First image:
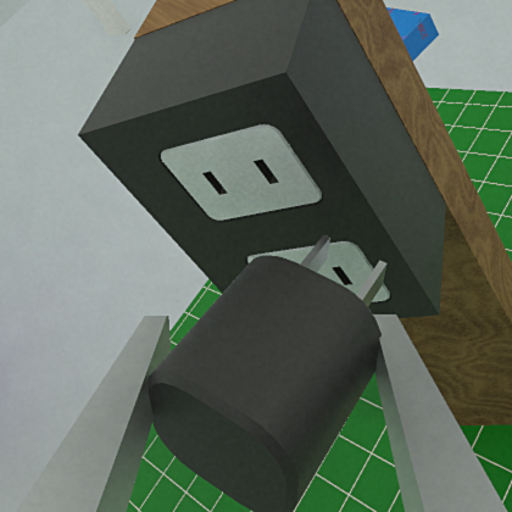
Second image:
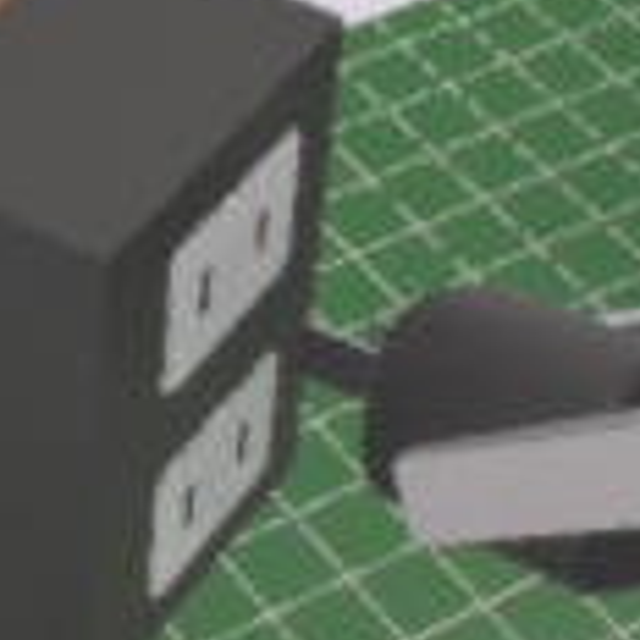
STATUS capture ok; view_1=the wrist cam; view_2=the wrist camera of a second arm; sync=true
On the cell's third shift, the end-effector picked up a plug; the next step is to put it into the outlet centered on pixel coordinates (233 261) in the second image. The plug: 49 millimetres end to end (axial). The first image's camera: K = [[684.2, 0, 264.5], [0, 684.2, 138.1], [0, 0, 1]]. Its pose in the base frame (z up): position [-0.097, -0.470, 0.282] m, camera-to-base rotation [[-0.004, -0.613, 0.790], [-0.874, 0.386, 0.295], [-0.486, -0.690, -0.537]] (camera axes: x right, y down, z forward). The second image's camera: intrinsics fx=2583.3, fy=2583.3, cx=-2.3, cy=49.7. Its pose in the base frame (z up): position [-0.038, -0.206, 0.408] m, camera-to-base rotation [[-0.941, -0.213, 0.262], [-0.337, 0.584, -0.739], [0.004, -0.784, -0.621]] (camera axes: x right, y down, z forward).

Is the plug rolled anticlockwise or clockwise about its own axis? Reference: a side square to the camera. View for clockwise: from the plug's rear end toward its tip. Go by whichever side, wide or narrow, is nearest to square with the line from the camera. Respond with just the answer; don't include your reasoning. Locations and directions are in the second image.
Anticlockwise
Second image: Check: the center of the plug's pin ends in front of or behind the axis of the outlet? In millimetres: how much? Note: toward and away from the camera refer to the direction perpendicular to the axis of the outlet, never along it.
27.7 mm behind
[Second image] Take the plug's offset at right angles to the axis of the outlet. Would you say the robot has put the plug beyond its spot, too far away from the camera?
Yes
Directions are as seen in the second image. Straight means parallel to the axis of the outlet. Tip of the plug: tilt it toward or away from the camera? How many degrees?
Toward, 21°
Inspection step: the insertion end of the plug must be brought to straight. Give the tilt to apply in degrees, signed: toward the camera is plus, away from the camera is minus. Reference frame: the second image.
21°
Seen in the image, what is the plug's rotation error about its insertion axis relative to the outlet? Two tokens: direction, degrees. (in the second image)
clockwise 28
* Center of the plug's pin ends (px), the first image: [353, 258]
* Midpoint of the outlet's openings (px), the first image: [240, 177]
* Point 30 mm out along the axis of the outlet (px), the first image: [197, 302]
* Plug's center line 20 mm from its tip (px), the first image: [305, 325]
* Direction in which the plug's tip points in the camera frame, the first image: [0.54, -0.50, 0.67]
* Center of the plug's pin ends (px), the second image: [333, 341]
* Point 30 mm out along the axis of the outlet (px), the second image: [468, 368]
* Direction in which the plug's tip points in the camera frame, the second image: [-0.63, -0.23, 0.74]
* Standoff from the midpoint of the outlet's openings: 6.3 mm
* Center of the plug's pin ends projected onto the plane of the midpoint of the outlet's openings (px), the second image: [289, 321]
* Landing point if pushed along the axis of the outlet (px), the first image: [357, 234]
